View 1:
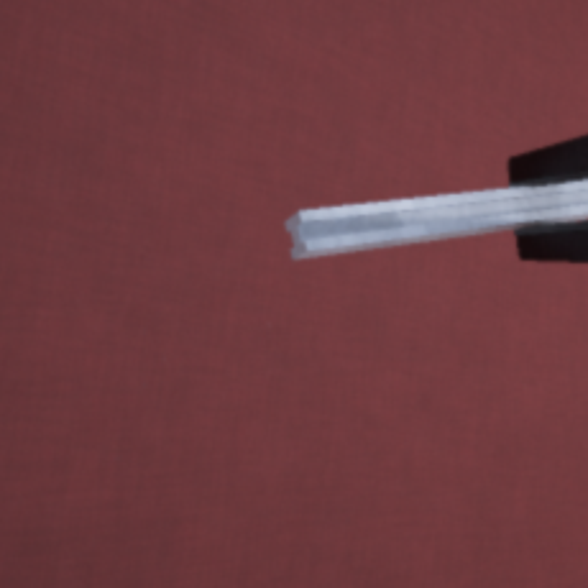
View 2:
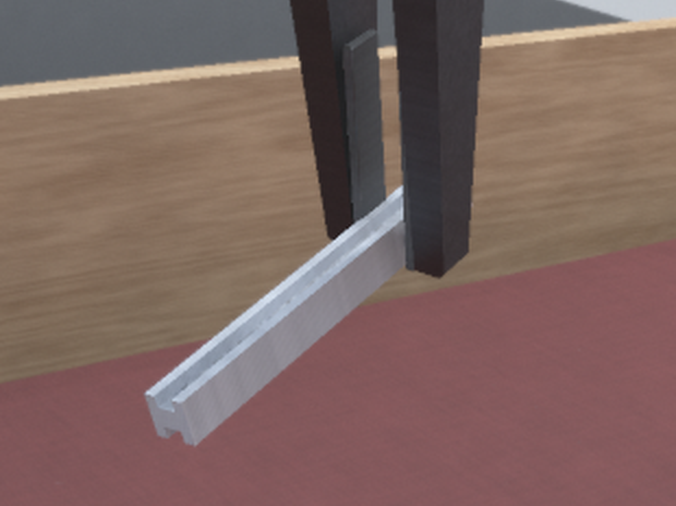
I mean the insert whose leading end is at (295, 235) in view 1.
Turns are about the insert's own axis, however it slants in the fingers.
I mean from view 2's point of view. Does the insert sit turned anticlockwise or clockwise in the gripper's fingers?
anticlockwise
